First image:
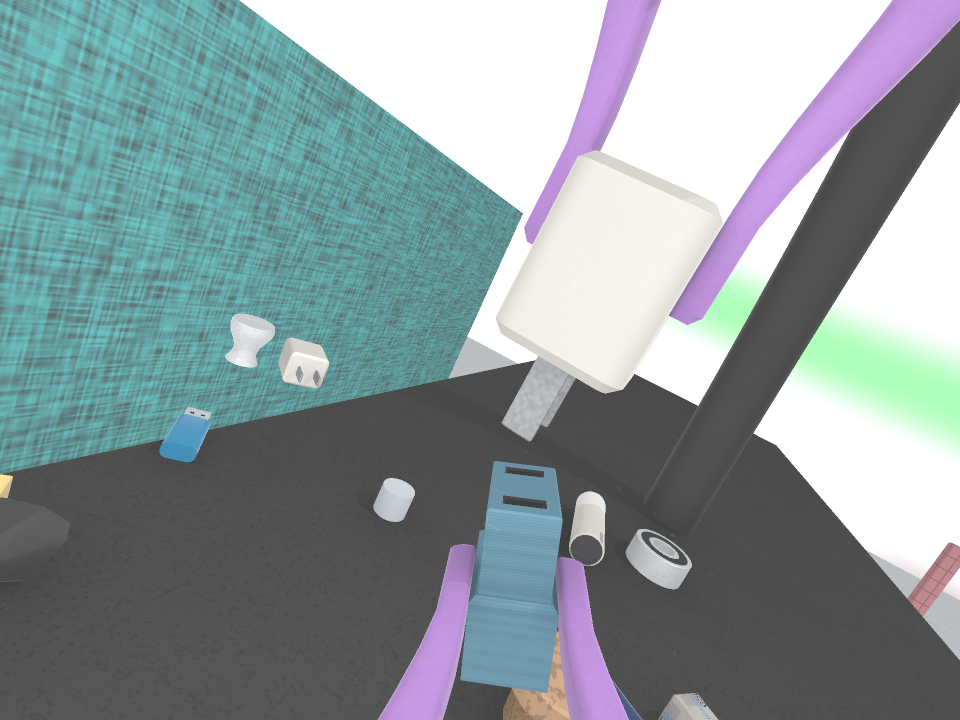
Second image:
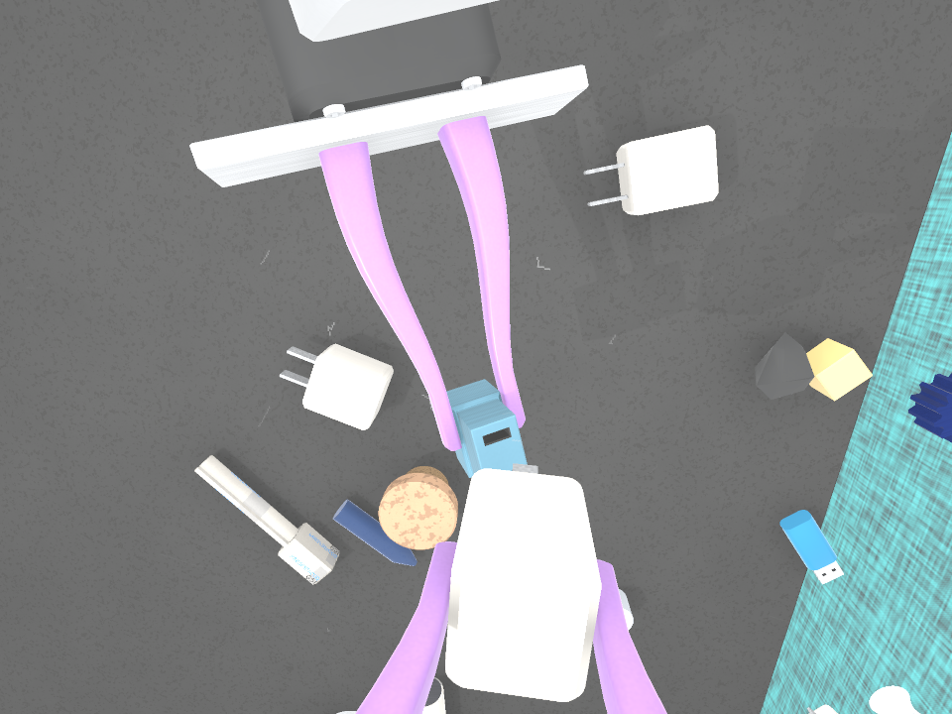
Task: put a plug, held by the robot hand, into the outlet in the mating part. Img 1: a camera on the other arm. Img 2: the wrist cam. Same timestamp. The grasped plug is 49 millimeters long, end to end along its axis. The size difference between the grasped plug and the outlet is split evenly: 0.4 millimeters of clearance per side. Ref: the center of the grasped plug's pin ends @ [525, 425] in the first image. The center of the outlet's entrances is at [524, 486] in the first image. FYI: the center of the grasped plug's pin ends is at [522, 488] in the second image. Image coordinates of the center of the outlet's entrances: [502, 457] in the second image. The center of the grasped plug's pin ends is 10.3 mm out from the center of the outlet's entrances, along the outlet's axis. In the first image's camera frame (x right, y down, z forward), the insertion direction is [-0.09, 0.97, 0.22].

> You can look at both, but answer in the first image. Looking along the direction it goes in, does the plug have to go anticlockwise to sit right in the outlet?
Yes
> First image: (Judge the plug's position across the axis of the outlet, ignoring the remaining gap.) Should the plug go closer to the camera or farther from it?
Closer
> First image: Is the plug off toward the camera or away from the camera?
away from the camera
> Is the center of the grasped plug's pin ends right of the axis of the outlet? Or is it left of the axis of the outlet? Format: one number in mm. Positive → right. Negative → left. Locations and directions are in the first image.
-1
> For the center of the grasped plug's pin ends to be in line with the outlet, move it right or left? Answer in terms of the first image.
Right
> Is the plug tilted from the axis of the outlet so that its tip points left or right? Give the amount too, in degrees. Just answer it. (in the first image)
21 deg left
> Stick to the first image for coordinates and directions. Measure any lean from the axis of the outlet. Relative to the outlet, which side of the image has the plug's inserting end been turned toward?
Left
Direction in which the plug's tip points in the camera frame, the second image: [0.10, -0.27, 0.96]
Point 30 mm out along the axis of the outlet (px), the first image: [543, 331]
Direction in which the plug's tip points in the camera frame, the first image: [-0.44, 0.86, 0.25]
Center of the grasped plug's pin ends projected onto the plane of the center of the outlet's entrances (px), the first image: [519, 474]
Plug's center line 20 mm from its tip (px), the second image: [521, 535]
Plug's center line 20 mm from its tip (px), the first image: [575, 336]
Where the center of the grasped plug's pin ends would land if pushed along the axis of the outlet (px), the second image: [509, 472]
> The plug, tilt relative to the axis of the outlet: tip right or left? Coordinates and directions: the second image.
Right
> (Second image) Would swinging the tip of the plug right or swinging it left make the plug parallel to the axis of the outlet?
Left
